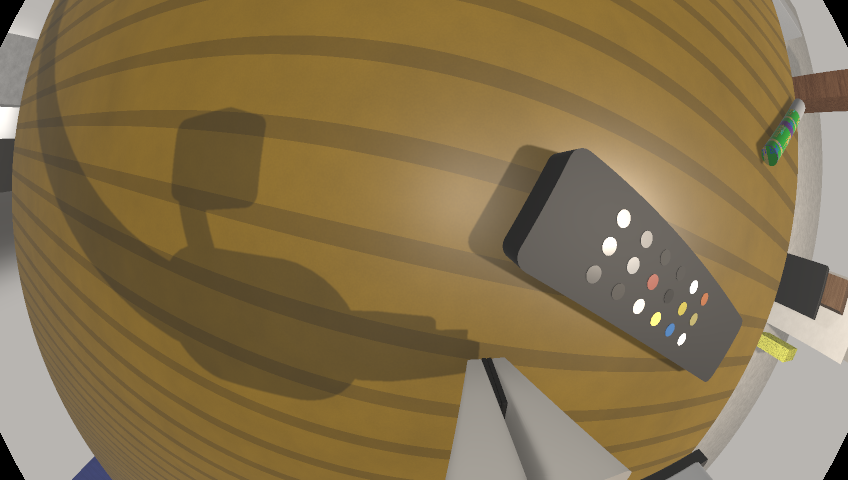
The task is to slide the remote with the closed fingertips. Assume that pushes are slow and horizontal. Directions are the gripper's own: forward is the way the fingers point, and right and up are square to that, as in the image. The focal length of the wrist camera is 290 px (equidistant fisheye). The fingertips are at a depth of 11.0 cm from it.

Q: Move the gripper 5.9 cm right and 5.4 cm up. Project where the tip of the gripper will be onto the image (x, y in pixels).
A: (626, 243)

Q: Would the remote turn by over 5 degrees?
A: Yes
